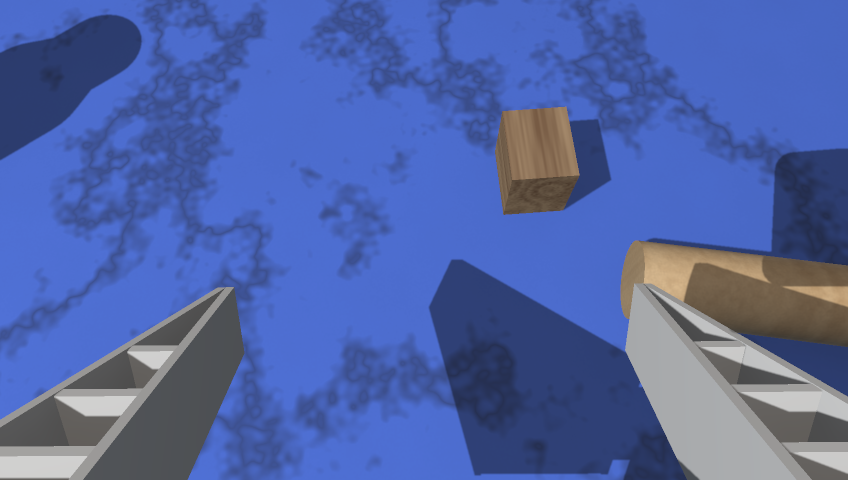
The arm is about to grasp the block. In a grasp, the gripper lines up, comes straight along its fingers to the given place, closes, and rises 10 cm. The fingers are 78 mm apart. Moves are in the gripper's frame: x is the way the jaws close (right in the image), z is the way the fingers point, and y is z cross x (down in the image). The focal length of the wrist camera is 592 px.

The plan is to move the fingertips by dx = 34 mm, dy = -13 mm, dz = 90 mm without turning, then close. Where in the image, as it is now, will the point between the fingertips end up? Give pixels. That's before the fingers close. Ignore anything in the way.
(534, 144)

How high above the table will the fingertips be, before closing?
11 mm

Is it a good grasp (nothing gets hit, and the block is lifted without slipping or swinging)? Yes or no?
Yes
